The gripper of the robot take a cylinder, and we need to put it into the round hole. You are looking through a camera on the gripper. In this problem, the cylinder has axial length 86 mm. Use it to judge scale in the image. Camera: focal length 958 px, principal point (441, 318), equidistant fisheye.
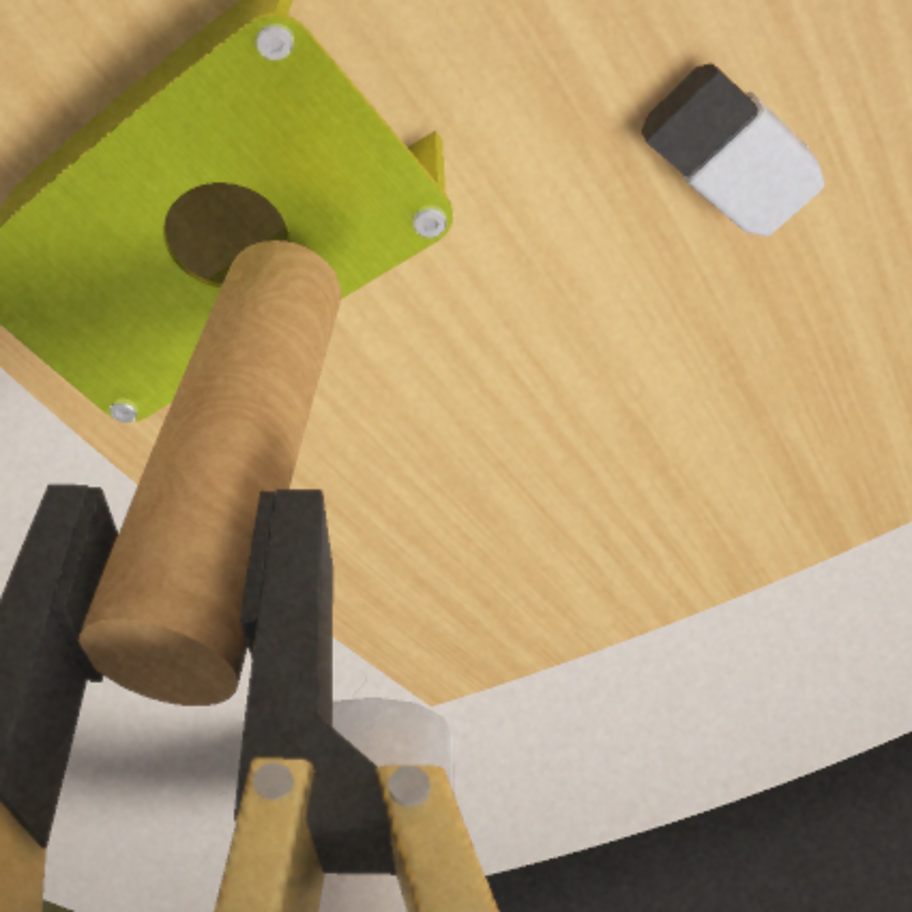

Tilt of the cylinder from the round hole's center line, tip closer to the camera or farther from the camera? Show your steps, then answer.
Tip at (284, 288)
50 mm back along its center line: (219, 475)
If it were straight, that would be at (254, 475)
The difference has a component of 8.2 px farther from the camera
At about 4.03 px/mm, that's 8.2 / 4.03 = 2.0 mm
Its back end leans asin(2.0 / 50) = 2° that way, so its tip points closer to the camera
So: Closer

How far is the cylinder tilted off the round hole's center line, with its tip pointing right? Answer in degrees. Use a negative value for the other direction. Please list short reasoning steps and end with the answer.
Tip at (284, 288)
50 mm back along its center line: (219, 475)
If it were straight, that would be at (254, 475)
The difference has a component of 34.4 px left
At about 6.15 px/mm, that's 34.4 / 6.15 = 5.6 mm
Its back end leans asin(5.6 / 50) = 6° that way, so its tip points right
So: 6

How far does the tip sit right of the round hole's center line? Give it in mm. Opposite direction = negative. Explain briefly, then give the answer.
Tip at (284, 288), round hole at (225, 237)
Gap along the axis ≈ 10.0 mm
Pushed straight in, it lands at (289, 259)
Its miss has a component of 67.0 px right
Scale that way ≈ 4.79 px/mm
Offset = 67.0 / 4.79 = 14.0 mm
So: 14.0

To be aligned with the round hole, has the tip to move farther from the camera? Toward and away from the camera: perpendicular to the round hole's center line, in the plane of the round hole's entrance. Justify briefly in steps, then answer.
Tip at (284, 288), round hole at (225, 237)
Gap along the axis ≈ 10.0 mm
Pushed straight in, it lands at (289, 259)
Its miss has a component of 7.6 px farther from the camera
Scale that way ≈ 3.92 px/mm
Offset = 7.6 / 3.92 = 1.9 mm
So: No
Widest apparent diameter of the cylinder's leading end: 115 px
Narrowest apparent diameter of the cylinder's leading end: 88 px
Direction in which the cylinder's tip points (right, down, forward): [0.09, -0.63, 0.77]
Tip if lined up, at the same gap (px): (217, 266)
